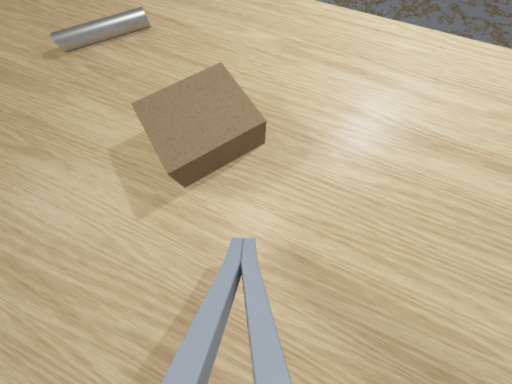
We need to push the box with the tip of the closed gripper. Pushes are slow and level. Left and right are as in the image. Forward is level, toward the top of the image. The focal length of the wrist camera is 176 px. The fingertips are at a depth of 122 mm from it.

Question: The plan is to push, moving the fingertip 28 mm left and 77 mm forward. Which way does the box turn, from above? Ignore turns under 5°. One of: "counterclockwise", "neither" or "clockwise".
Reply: neither
